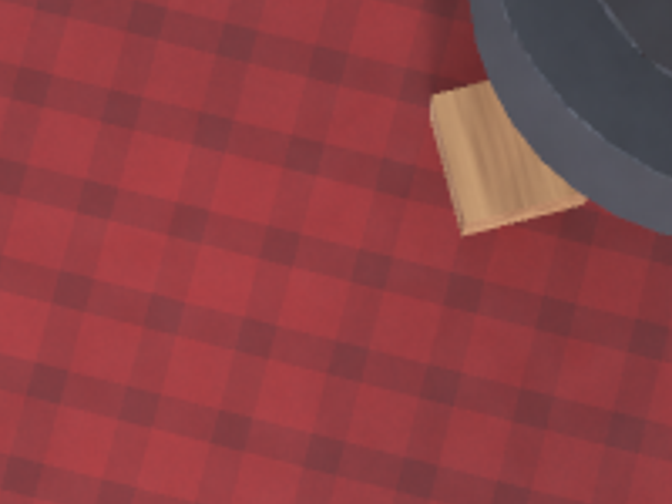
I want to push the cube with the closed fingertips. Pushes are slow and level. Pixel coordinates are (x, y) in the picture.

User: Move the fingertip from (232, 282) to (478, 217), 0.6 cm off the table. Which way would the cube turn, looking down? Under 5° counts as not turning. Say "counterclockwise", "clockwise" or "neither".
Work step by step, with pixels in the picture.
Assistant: In the picture, it goes mostly right.
The center of mass is at (509, 151).
The push's line passes below the center of mass.
Pushing right, below the center of mass, turns it counterclockwise.
Answer: counterclockwise
